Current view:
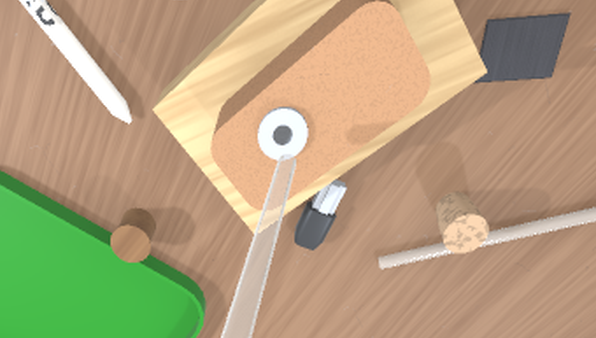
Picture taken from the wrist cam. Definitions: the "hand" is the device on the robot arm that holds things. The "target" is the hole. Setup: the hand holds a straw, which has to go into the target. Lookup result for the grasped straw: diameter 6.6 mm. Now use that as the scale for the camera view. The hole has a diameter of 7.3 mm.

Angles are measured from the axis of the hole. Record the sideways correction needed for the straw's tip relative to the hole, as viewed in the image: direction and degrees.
Left, 6°

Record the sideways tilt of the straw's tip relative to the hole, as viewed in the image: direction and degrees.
Right, 6°

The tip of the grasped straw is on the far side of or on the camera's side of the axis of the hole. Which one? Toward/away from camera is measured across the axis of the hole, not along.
far side

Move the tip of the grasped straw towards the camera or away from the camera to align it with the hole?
towards
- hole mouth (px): (282, 135)
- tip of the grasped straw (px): (287, 163)
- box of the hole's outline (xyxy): [272, 124, 292, 145]
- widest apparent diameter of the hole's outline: 21 px
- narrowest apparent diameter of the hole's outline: 19 px
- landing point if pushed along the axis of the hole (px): (287, 144)
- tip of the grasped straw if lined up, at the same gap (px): (282, 153)
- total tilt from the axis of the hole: 6 deg
